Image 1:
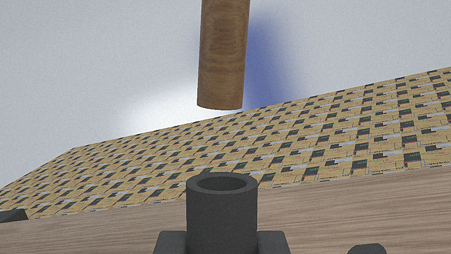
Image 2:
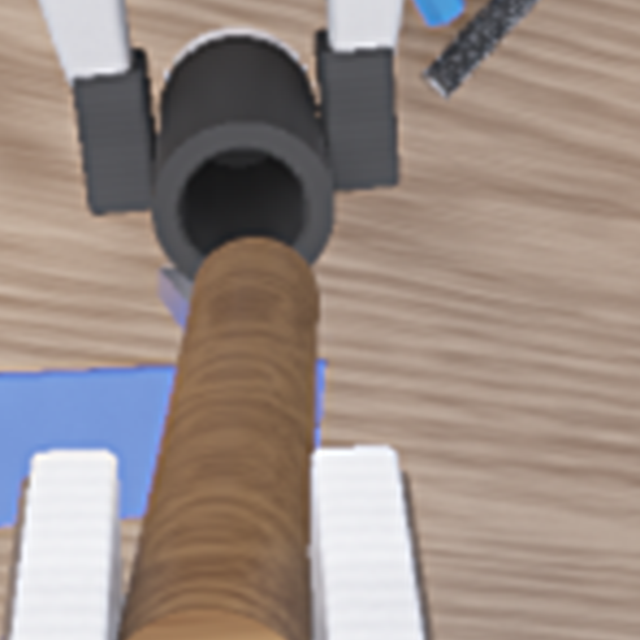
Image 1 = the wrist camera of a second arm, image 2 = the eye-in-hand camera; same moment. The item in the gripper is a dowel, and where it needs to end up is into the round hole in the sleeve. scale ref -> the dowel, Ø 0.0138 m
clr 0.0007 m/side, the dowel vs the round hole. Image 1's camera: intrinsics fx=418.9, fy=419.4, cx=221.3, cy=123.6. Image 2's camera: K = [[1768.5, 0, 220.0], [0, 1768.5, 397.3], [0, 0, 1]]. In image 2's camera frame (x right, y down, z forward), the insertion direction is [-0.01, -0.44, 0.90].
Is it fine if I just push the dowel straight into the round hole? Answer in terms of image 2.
Not yet. Tilt the dowel's rear end 3.7 deg right and 3.5 deg away from the camera, pivoting on its tip. Move the dowel 0.7 mm left and 1.5 mm towards the camera. Then guide it straight in.
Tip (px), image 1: [219, 105]
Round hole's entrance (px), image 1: [221, 182]
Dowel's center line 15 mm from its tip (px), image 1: [222, 55]
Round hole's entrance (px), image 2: [243, 211]
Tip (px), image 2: [255, 298]
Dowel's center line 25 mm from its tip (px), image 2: [245, 387]
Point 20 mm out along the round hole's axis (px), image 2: [247, 274]
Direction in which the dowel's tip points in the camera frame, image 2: [0.06, -0.39, 0.92]
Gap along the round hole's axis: 23.5 mm
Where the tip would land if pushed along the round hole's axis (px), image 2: [250, 222]
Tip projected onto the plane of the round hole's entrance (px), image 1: [219, 180]
